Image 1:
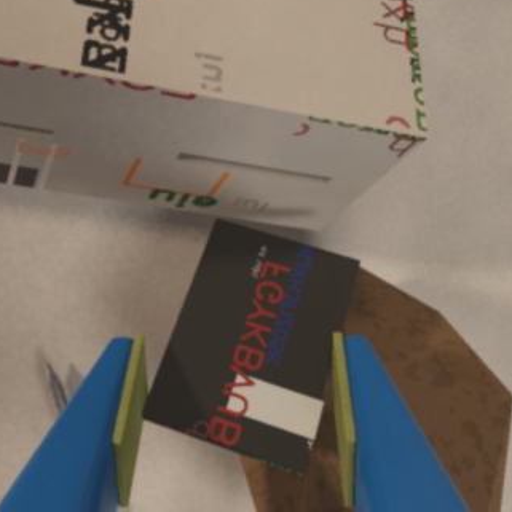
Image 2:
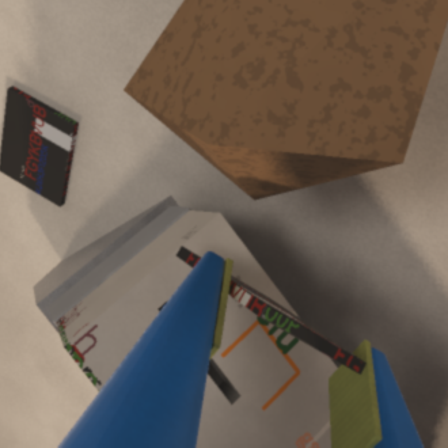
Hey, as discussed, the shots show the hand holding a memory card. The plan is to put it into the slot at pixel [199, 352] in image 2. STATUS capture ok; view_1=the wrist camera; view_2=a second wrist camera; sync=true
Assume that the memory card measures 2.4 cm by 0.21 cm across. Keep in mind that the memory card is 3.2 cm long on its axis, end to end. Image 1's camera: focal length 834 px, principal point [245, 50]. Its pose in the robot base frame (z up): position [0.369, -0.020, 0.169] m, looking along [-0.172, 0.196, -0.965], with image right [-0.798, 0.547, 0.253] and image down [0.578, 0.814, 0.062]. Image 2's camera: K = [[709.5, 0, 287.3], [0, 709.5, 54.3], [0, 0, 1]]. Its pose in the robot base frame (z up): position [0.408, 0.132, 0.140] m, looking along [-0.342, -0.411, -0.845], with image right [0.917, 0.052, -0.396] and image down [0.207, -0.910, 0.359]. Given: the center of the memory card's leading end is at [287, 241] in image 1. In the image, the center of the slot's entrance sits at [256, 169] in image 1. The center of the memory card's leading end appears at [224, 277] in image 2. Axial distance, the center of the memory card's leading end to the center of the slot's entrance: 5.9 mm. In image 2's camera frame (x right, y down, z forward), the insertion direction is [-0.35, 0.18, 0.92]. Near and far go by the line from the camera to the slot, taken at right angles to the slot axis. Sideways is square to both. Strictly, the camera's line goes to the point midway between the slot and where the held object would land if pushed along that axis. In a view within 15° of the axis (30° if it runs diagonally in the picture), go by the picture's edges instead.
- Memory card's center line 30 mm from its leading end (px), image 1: [225, 431]

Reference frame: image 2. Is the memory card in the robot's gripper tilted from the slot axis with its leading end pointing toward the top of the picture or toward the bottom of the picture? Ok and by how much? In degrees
Up, 4 deg

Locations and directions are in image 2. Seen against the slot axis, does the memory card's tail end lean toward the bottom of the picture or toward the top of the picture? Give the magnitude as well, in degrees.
Down, 4 deg

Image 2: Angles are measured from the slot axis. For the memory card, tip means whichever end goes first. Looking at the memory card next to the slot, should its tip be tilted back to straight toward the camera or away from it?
Its tip should be tilted back away from the camera.

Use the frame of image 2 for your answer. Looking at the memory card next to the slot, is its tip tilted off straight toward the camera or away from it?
Its tip is tilted off toward the camera.
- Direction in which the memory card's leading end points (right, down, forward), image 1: [0.31, -0.75, 0.58]
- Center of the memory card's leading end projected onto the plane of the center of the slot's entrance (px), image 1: [287, 206]
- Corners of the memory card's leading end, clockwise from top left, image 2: [181, 245], [269, 297], [264, 307], [175, 255]
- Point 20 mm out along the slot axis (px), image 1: [254, 302]
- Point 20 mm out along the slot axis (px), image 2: [227, 376]
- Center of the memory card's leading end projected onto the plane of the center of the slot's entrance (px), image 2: [216, 274]
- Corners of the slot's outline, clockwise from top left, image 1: [180, 152], [334, 178], [327, 184], [175, 159]

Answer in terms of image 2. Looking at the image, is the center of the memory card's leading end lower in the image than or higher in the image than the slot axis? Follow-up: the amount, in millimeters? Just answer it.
Higher, 14.2 mm

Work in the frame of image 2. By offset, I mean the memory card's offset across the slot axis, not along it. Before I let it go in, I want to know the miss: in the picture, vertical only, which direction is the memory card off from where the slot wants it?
Up

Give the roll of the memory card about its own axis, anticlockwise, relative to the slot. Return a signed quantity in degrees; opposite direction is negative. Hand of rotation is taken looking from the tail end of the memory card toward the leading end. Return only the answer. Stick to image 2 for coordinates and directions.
21

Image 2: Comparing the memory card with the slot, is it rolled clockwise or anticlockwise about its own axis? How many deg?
Anticlockwise, 21 deg
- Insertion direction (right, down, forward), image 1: [0.02, -0.84, 0.55]

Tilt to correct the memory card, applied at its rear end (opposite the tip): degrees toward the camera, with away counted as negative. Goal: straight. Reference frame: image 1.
-5°

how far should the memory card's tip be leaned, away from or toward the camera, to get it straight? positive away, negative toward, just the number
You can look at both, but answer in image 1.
-5°
